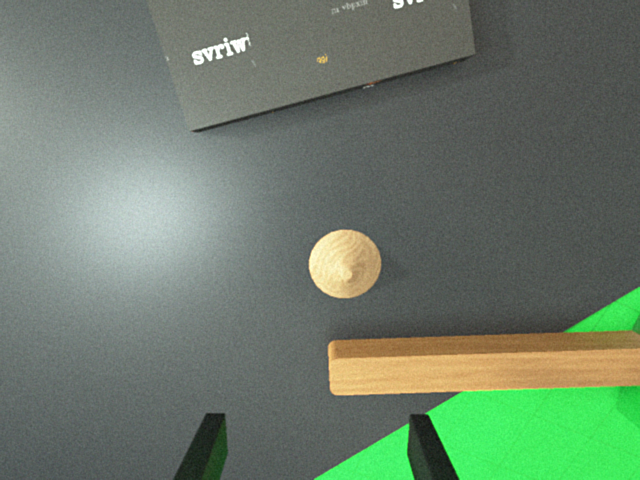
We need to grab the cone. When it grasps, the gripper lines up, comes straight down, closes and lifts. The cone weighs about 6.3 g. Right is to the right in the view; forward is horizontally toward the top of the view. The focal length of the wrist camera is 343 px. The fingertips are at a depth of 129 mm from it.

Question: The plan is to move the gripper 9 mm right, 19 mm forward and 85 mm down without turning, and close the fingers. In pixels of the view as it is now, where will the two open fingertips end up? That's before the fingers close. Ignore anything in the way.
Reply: (276, 295) and (389, 296)

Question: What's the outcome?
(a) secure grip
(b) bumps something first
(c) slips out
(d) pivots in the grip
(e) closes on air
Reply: c
